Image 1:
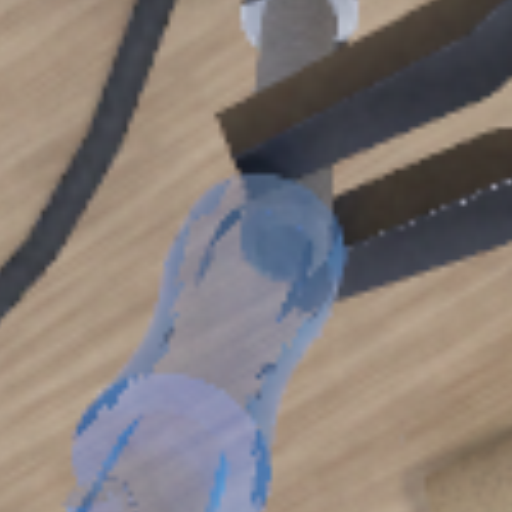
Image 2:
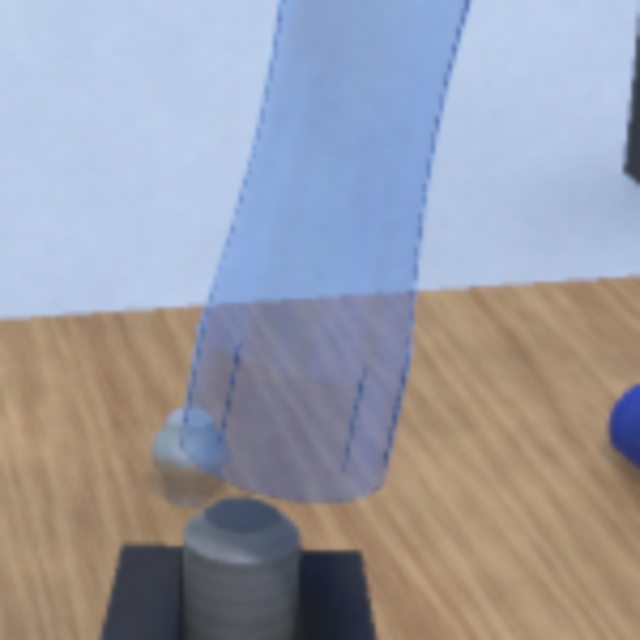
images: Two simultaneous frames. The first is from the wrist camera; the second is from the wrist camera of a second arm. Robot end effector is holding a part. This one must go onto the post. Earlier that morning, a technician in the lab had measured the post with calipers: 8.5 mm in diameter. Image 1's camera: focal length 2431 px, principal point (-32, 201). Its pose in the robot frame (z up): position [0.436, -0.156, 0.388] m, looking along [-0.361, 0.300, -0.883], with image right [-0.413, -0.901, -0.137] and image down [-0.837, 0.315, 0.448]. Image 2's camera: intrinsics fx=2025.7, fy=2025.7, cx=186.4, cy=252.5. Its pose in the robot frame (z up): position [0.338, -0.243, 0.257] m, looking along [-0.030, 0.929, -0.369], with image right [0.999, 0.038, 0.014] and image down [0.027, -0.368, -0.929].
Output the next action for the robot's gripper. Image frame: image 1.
Tilt the part's back end 7.0° right and 6.4° away from the camera, pivoting on its leading end. Shift the part 2.0 mm right and 2.1 mm away from the camera. Then slide it straight on.

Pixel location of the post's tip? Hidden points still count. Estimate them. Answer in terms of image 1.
(284, 250)

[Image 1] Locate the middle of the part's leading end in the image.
(262, 250)

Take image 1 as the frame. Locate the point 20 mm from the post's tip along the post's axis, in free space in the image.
(277, 359)

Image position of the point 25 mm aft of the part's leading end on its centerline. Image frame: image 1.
(216, 358)

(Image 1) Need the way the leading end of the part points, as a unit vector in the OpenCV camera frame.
[0.26, -0.34, 0.90]

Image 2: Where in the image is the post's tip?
(242, 514)

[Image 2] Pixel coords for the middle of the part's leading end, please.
(281, 458)

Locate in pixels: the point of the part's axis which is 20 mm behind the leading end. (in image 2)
(334, 196)

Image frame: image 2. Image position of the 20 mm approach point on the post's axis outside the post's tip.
(249, 257)

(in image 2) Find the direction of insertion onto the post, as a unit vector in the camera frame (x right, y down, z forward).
[-0.01, 0.93, 0.36]

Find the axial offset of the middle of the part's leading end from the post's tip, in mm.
4.1 mm

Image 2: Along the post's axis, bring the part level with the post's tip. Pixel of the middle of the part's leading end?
(279, 509)

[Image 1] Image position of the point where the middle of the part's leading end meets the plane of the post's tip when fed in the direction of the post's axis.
(264, 229)
